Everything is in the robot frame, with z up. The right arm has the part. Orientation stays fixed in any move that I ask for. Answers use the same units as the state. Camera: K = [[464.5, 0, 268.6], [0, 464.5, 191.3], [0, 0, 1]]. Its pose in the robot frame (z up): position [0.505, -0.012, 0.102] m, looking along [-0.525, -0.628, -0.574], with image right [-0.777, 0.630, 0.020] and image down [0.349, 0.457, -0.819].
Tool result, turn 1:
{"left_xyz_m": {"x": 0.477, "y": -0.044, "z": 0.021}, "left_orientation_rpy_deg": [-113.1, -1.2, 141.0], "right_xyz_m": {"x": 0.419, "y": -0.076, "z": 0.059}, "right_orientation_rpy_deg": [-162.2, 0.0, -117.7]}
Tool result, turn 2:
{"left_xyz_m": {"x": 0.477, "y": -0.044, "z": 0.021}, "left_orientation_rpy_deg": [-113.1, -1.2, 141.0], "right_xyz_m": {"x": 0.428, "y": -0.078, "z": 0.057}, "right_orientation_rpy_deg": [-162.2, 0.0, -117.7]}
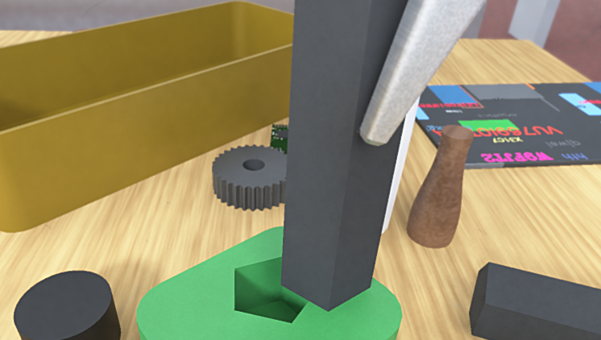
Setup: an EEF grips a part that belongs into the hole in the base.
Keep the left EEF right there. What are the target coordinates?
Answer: {"x": 0.477, "y": -0.044, "z": 0.021}
